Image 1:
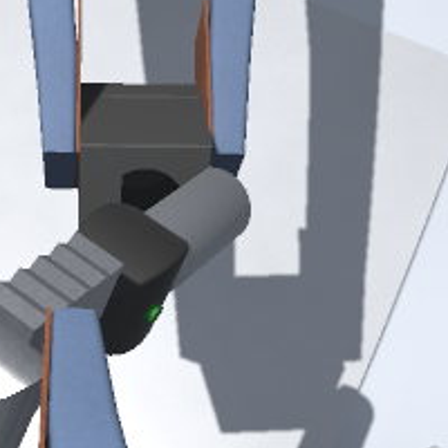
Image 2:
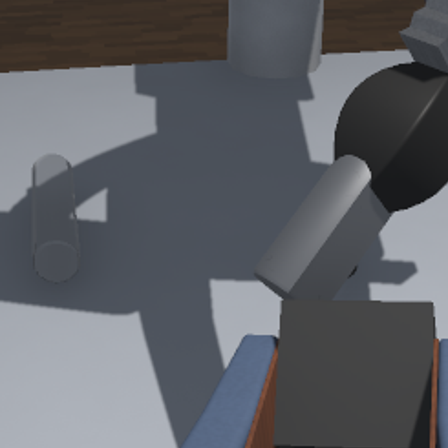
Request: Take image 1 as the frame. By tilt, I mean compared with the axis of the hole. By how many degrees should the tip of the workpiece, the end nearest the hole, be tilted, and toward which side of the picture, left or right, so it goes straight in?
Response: 32° to the left
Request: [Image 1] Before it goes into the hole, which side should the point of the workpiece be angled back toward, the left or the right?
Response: It should be angled back toward the left.
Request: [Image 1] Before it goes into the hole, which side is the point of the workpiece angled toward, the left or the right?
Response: It's angled toward the right.
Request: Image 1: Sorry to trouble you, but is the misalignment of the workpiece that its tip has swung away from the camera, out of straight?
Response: Yes
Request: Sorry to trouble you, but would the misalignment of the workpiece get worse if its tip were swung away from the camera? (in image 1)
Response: Yes
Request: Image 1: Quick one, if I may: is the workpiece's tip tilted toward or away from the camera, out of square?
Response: Away
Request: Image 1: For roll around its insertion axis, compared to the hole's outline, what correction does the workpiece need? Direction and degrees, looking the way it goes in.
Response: Counterclockwise 20°
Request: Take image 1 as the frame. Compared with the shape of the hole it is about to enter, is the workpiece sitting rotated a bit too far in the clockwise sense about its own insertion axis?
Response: Yes
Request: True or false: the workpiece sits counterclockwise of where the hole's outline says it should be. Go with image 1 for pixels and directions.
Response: False.
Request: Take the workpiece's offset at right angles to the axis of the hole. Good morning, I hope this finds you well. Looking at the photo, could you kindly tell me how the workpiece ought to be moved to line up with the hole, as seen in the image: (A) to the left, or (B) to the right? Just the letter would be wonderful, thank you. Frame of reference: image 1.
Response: A
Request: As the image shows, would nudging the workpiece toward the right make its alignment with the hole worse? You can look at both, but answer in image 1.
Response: Yes
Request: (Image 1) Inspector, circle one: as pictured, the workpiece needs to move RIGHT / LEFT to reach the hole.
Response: Left
